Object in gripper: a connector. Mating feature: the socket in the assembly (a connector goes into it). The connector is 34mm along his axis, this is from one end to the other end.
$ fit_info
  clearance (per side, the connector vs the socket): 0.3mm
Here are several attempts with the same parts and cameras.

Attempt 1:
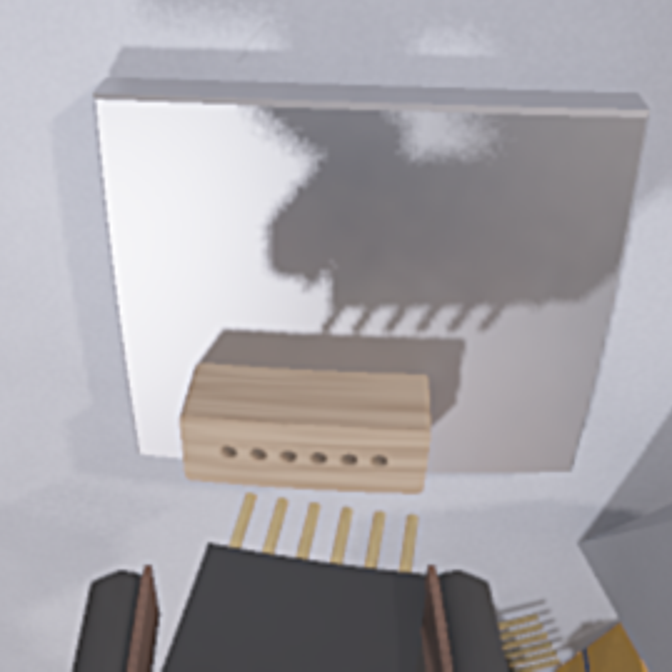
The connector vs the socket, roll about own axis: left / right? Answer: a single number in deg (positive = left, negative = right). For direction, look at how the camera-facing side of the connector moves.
0
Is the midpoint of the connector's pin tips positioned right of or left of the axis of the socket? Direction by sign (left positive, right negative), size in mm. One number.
-3.6
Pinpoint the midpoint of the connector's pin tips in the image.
(331, 508)

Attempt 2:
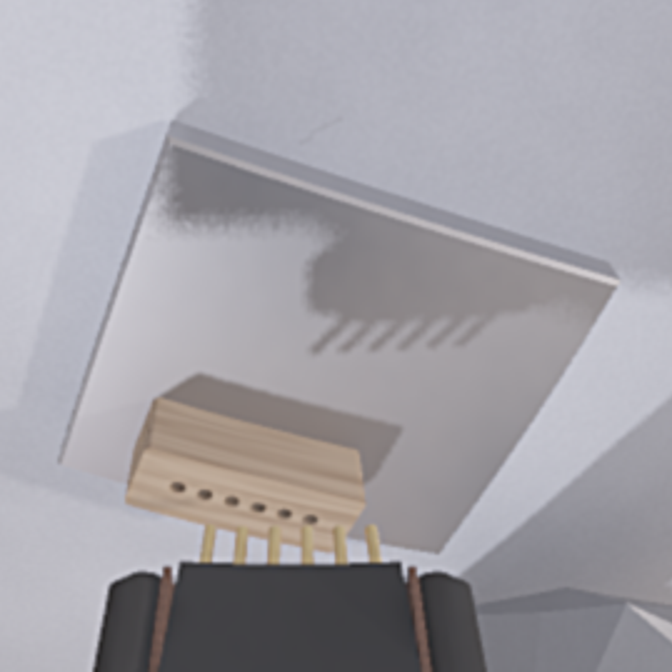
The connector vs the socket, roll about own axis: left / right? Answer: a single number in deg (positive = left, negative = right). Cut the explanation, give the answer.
21
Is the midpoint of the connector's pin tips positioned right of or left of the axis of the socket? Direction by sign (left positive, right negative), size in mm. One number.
-5.3
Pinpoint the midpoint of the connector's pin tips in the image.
(290, 530)

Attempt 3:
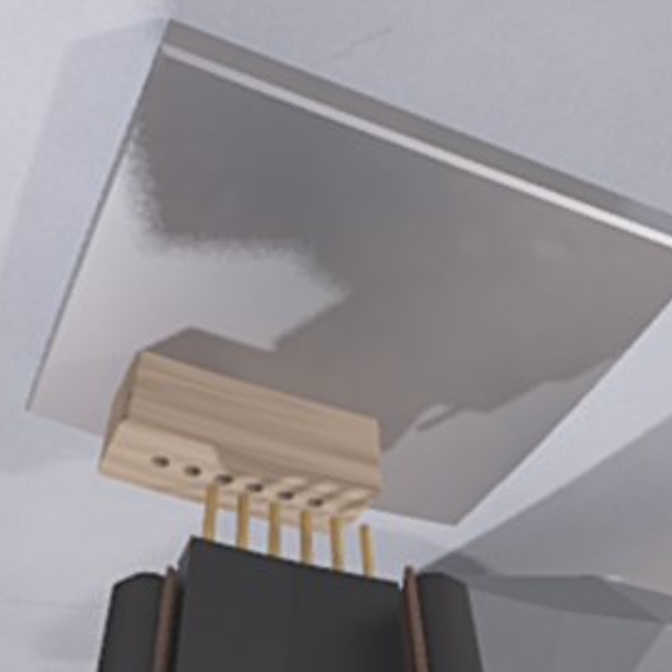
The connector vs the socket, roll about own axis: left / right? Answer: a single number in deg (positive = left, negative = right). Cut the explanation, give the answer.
2
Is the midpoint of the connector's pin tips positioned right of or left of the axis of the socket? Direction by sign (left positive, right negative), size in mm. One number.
-5.6
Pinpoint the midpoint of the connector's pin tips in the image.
(290, 509)

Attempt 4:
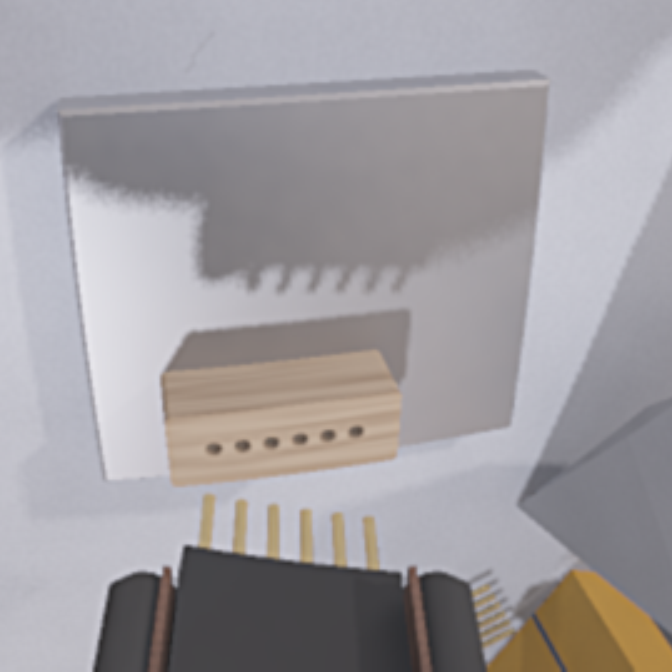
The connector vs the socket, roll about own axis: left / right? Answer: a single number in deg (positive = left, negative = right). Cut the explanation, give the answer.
-12
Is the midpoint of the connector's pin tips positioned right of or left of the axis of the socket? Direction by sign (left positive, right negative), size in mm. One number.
1.7
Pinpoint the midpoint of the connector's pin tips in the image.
(290, 509)

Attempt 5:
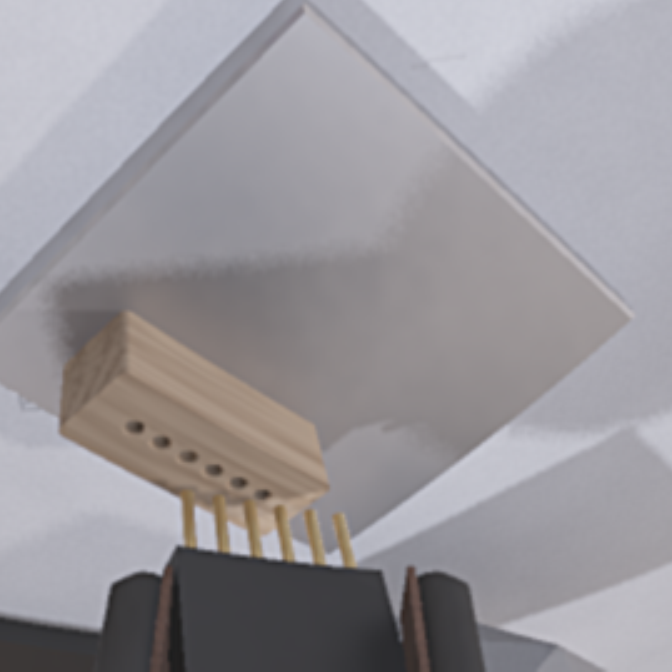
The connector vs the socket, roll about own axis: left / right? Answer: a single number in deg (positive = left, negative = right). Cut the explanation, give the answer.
22
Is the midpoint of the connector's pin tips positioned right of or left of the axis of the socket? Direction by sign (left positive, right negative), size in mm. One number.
-6.1
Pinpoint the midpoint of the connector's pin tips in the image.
(264, 506)
